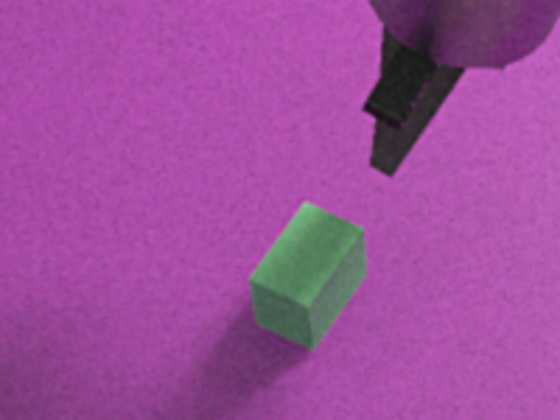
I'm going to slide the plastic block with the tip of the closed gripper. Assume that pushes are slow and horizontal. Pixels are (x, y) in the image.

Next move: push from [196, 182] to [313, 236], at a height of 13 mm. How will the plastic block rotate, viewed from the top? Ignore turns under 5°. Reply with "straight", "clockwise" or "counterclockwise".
clockwise
